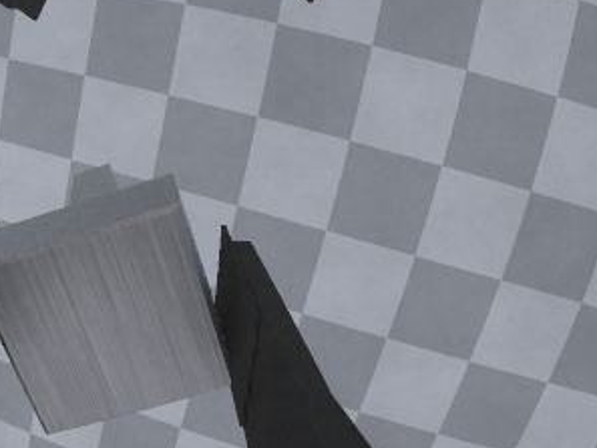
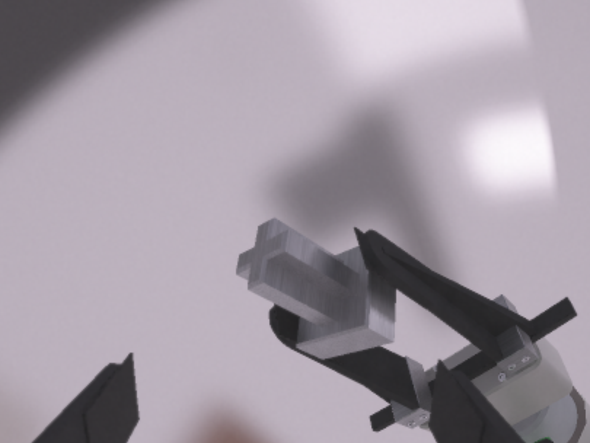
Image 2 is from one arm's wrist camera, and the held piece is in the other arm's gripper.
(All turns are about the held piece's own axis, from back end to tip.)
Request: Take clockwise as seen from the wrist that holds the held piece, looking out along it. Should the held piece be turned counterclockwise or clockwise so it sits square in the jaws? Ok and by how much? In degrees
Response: Clockwise, 20°
